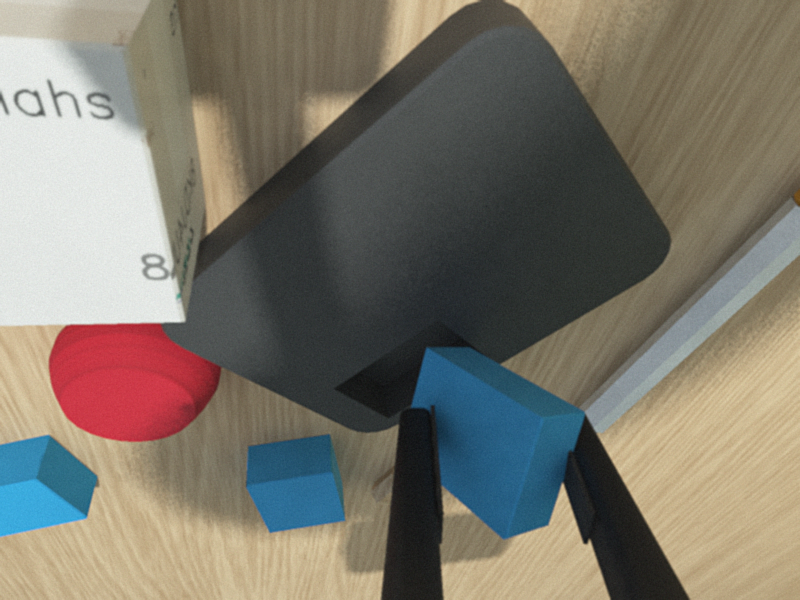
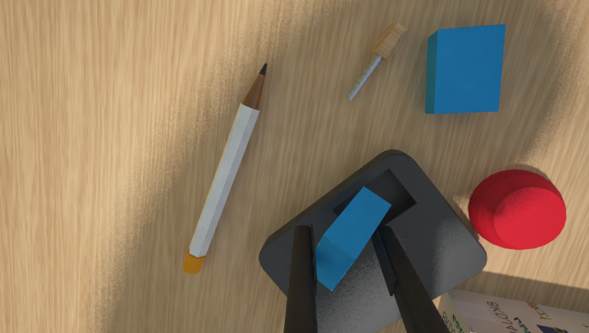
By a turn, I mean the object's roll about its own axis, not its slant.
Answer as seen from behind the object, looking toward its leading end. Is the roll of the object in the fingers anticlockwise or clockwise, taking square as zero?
Clockwise
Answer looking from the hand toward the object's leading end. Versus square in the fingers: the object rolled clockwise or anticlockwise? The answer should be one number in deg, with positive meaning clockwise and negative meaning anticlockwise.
16
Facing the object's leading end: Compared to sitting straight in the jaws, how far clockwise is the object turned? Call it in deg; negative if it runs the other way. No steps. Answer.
-16
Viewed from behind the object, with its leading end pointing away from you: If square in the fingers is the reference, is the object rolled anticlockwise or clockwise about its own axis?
Clockwise
